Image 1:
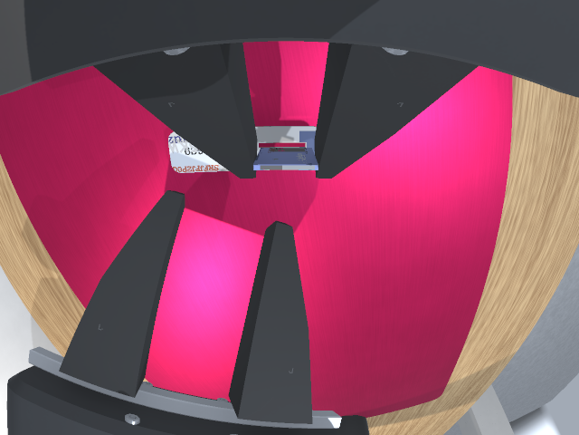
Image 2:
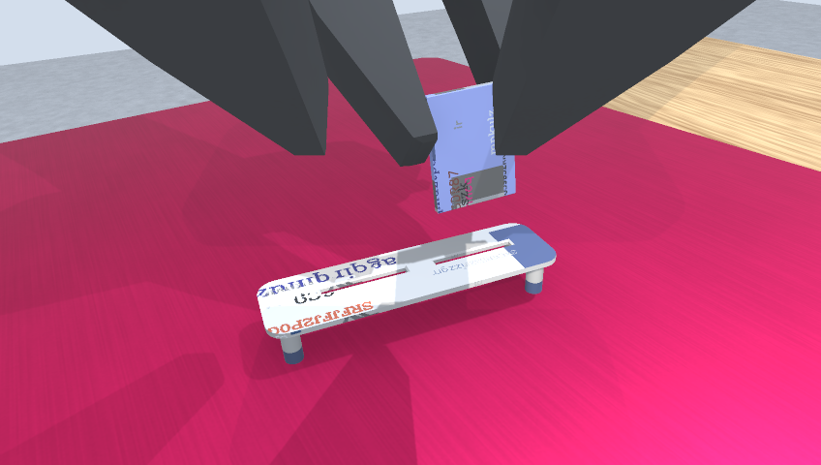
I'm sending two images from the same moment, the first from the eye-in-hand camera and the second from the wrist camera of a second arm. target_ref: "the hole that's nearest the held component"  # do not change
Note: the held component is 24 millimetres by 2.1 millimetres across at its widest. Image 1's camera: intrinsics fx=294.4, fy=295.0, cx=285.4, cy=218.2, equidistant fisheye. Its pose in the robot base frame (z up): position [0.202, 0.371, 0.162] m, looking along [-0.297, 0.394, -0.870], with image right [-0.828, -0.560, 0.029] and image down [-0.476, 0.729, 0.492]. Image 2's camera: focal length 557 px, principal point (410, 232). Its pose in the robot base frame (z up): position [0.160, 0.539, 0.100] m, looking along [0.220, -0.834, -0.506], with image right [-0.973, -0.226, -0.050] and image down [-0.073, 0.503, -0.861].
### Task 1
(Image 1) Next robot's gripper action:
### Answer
Tilt the held component's tail end 2 degrees right and 4 degrees down in the image, pivoting on its leading end. Move the held component 1.7 mm left and 1.9 mm down in the image. Then guide it straight in.
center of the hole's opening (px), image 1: (282, 145)
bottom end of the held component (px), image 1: (286, 149)
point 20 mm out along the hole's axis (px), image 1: (282, 156)
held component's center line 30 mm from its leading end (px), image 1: (285, 166)
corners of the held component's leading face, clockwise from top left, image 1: (260, 147), (311, 147), (311, 152), (260, 152)
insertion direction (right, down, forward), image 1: [-0.03, -0.49, 0.87]
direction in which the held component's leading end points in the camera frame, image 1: [0.01, -0.43, 0.91]
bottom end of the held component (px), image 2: (476, 202)
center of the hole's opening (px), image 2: (473, 251)
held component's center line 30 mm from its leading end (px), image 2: (469, 95)
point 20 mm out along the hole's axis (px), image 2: (473, 189)
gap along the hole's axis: 14.8 mm
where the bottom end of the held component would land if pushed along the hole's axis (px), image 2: (475, 247)
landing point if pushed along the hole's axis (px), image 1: (285, 141)
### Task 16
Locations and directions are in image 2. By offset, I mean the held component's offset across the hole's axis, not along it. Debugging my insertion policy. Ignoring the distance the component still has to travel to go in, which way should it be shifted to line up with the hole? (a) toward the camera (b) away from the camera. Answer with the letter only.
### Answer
a
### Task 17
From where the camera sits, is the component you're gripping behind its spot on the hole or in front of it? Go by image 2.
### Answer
Behind
